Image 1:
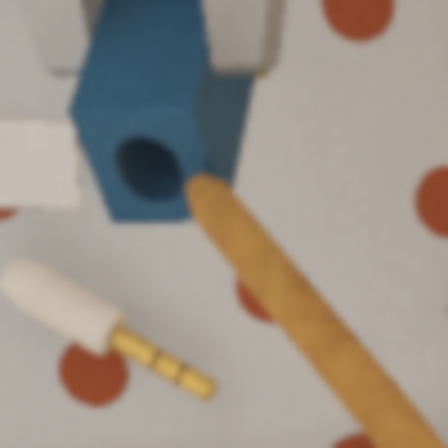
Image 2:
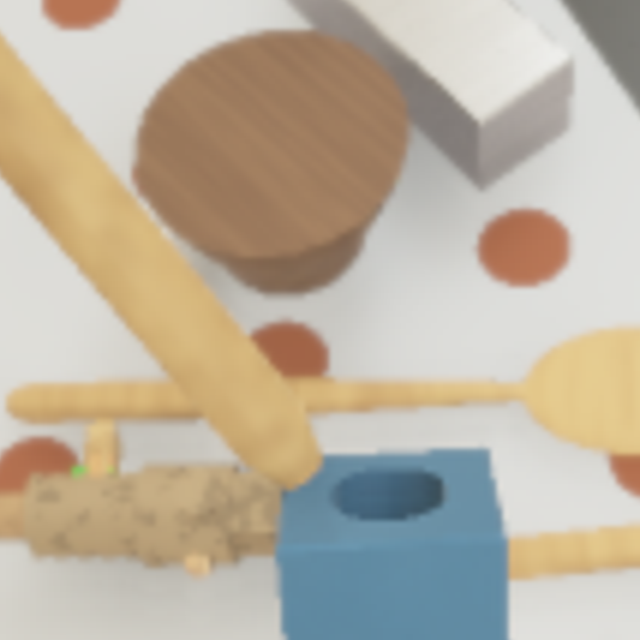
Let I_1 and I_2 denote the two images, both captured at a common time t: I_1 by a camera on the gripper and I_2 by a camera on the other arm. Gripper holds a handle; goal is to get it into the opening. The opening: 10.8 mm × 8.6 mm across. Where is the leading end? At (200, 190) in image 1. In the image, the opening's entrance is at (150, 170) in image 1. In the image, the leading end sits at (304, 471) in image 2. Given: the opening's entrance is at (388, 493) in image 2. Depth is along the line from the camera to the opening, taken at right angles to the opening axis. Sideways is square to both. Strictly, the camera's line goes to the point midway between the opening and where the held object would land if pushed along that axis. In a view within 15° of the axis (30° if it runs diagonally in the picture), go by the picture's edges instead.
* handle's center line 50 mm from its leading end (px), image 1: (383, 411)
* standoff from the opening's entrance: 1.2 mm
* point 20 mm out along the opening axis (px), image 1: (124, 271)
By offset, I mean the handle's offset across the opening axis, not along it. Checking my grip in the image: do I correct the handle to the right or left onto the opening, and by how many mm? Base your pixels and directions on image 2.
Right, 6.4 mm
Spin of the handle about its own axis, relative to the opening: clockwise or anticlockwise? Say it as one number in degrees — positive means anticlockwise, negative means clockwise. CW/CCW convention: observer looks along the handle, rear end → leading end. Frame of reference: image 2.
2.9
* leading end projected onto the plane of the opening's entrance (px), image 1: (201, 185)
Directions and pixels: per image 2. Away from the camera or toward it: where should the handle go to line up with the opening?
Toward it
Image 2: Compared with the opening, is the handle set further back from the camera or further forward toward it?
Further back
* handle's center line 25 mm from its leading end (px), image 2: (91, 214)
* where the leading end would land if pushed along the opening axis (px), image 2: (305, 485)
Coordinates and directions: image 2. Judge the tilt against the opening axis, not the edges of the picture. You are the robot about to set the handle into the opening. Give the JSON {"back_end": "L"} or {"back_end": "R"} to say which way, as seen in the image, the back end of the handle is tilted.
{"back_end": "L"}
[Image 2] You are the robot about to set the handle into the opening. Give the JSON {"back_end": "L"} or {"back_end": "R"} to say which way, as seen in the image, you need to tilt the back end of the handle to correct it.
{"back_end": "R"}
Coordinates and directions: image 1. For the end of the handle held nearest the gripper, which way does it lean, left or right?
right
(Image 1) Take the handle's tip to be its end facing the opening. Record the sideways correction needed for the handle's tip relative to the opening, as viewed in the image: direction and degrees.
Right, 30.3°
